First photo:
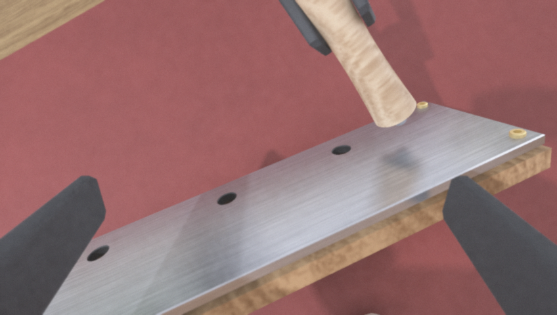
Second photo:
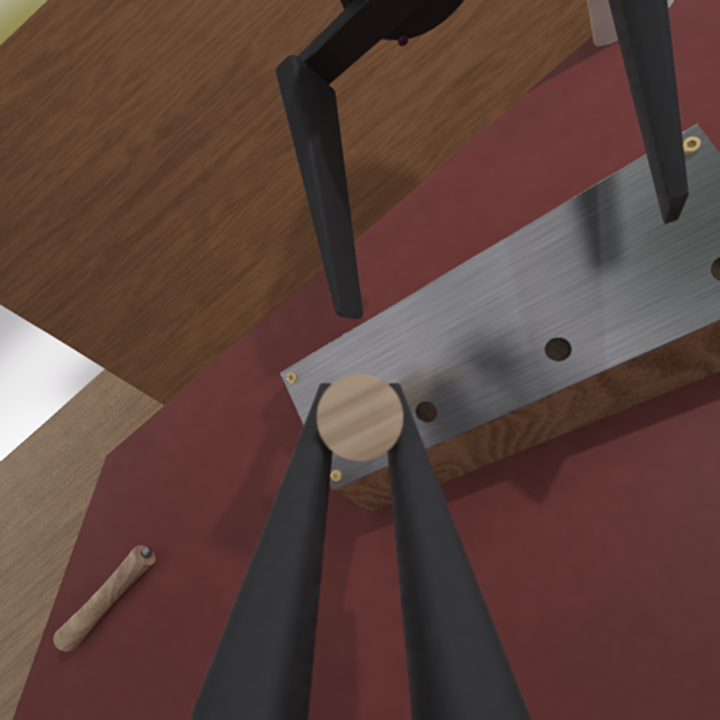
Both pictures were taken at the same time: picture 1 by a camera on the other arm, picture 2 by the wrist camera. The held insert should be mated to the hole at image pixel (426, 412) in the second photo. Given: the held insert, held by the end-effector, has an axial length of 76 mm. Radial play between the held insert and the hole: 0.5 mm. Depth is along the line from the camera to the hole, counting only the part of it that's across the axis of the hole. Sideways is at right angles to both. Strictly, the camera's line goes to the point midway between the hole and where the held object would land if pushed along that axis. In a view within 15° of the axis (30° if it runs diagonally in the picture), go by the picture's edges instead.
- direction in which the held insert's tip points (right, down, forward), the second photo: [0.00, 0.15, 0.99]

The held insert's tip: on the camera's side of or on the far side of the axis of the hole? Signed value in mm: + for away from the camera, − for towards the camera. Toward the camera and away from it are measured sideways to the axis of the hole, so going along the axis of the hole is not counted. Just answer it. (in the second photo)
23.9
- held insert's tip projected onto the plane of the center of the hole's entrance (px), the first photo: (403, 136)
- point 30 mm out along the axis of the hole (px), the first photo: (326, 86)
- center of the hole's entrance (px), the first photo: (341, 149)
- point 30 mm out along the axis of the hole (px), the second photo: (411, 424)

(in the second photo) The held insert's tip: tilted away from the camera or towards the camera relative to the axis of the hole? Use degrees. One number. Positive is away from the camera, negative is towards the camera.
21.5

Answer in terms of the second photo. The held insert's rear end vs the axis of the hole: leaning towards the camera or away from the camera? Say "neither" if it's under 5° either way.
towards
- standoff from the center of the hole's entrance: 7.0 mm
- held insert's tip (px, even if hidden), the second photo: (360, 415)
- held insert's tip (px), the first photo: (400, 121)
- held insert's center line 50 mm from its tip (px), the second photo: (360, 416)
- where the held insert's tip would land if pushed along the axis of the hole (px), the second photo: (365, 413)
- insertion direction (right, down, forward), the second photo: [0.34, 0.01, 0.94]
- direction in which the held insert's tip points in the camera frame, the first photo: [0.61, 0.67, 0.42]
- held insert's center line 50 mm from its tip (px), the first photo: (338, 22)

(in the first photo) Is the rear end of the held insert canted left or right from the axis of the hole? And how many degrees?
left, 19.7°

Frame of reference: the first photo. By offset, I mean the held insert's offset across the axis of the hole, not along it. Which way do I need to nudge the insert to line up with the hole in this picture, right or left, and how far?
Left, 26.5 mm

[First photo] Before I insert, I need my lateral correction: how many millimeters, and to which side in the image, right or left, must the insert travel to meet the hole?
26.5 mm, left
